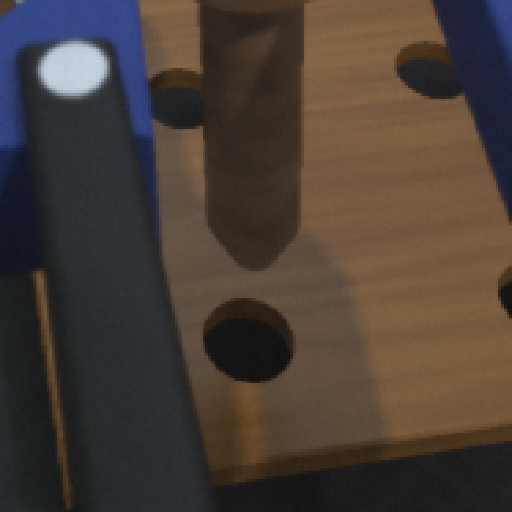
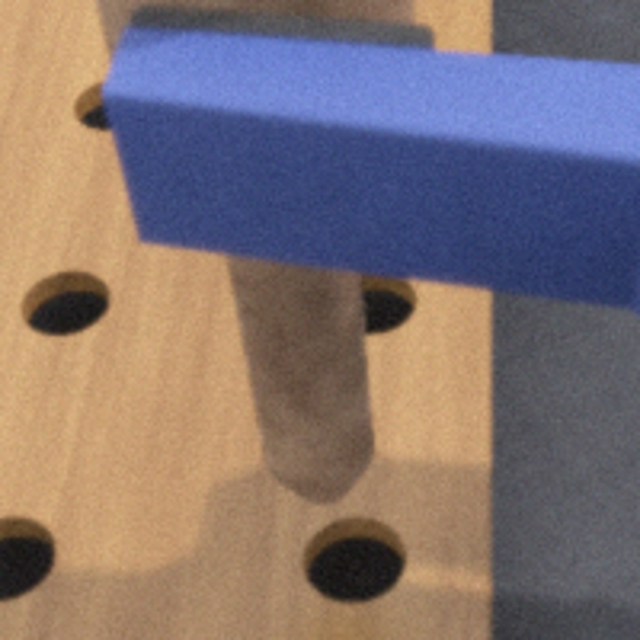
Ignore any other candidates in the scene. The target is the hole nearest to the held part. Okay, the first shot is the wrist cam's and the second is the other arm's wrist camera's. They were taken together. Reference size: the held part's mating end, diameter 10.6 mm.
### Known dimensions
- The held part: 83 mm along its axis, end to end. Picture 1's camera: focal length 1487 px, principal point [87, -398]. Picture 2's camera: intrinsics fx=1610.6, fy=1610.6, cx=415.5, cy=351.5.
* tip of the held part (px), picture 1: [253, 250]
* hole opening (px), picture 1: [248, 339]
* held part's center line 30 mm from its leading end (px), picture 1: [251, 65]
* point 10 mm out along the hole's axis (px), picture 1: [255, 283]
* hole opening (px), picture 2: [354, 559]
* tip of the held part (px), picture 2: [323, 483]
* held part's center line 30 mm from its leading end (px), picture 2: [297, 291]
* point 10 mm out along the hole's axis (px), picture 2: [348, 502]
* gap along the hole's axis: 1.29 cm
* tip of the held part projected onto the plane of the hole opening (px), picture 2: [333, 557]
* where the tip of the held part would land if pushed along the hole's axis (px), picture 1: [245, 322]
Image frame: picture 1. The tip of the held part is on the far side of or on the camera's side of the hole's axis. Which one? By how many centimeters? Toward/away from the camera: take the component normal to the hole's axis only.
far side, 0.21 cm
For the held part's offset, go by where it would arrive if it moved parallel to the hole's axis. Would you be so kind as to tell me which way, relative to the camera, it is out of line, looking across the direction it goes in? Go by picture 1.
Away from the camera
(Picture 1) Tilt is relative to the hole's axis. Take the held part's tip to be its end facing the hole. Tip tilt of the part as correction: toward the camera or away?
As correction, the tip should be tilted 3° toward the camera.
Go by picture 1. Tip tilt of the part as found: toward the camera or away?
As found, the tip is tilted 3° away from the camera.
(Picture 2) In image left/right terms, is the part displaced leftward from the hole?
Yes
